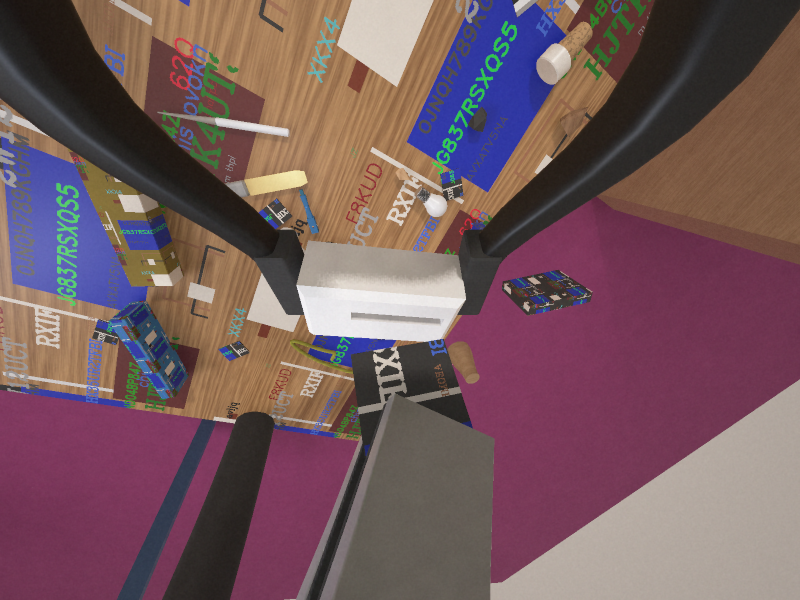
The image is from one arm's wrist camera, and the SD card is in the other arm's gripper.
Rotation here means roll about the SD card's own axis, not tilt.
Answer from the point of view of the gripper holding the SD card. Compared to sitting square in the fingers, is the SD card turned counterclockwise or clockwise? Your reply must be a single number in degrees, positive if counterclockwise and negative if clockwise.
14
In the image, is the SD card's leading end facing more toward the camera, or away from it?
away
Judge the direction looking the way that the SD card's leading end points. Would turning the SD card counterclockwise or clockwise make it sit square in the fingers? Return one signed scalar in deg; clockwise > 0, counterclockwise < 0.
14
